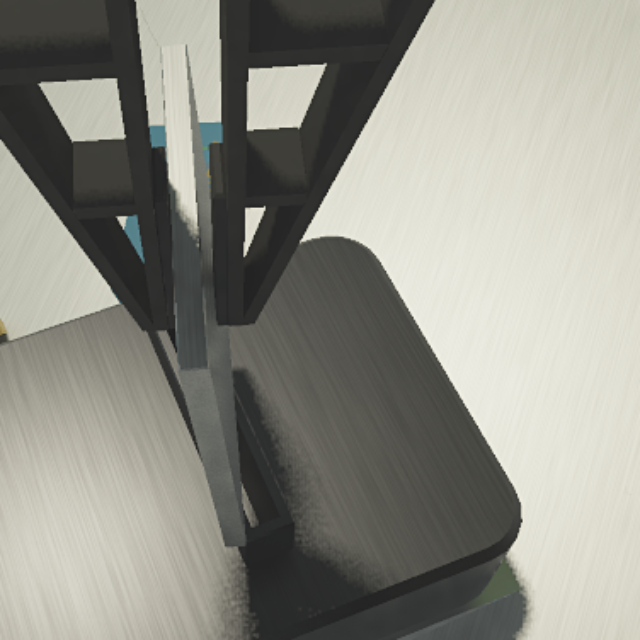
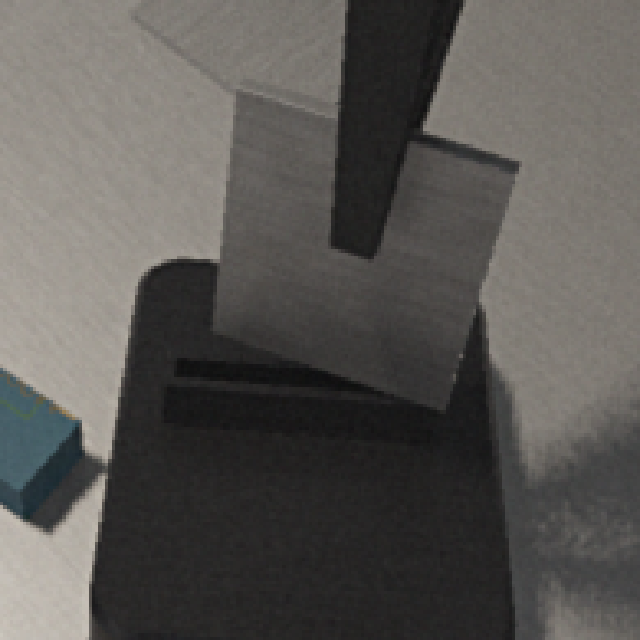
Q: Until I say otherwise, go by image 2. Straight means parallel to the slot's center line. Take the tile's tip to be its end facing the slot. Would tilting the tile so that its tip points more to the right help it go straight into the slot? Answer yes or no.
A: yes
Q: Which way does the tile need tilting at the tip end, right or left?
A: Right
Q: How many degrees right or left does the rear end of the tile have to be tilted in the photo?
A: 1.8° left.
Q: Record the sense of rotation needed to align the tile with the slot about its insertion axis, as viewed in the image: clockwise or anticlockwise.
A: anticlockwise
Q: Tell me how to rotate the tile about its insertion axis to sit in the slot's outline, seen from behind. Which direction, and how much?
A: Counterclockwise, 17.6 degrees
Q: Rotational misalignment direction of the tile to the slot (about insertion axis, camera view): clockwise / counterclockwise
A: clockwise
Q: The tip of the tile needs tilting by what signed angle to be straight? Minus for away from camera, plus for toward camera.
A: +3.8°
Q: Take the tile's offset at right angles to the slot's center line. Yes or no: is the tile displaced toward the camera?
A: No
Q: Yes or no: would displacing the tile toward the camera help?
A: Yes
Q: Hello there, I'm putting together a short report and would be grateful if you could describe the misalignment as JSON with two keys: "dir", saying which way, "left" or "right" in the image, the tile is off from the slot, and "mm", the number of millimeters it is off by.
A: {"dir": "right", "mm": 5.2}
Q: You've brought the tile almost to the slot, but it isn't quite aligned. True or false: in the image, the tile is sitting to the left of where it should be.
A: False
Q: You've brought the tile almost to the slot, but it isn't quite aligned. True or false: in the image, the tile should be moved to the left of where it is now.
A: True
